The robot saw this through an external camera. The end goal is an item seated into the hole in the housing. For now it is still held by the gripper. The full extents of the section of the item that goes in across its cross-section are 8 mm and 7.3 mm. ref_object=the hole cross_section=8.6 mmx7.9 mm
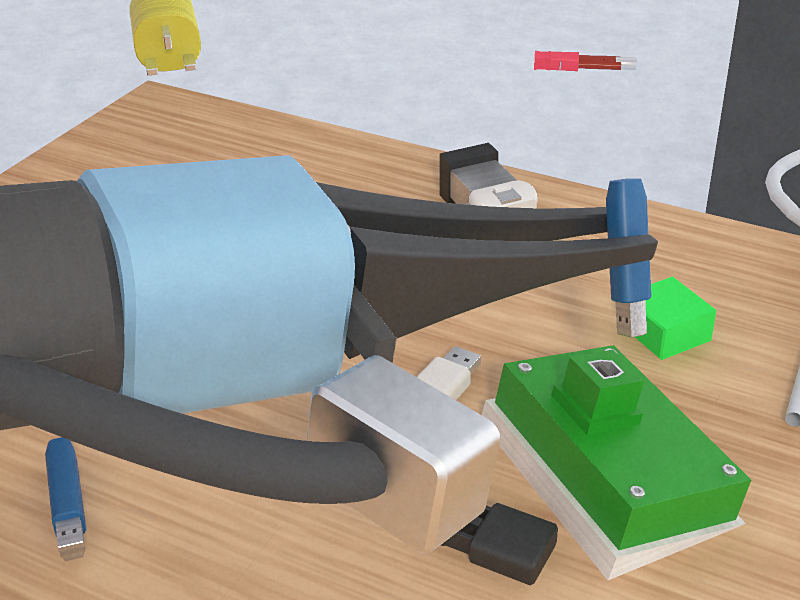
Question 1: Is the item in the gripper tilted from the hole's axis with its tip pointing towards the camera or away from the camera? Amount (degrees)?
18 degrees towards
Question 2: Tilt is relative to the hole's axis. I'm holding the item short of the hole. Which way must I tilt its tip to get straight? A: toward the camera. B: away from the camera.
B
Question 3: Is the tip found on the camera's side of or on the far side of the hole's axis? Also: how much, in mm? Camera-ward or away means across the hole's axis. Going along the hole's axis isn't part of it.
5.1 mm to the far side
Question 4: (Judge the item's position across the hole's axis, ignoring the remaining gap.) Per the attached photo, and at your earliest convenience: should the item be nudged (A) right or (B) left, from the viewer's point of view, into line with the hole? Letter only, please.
B
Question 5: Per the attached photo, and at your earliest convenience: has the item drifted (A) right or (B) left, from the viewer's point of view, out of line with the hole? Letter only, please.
A
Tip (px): (633, 334)
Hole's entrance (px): (606, 368)
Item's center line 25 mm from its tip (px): (629, 261)
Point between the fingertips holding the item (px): (636, 232)
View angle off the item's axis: 78 degrees
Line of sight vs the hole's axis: 58 degrees
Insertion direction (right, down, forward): [-0.14, 0.84, 0.52]
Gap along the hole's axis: 12.9 mm
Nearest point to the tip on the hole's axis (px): (615, 337)
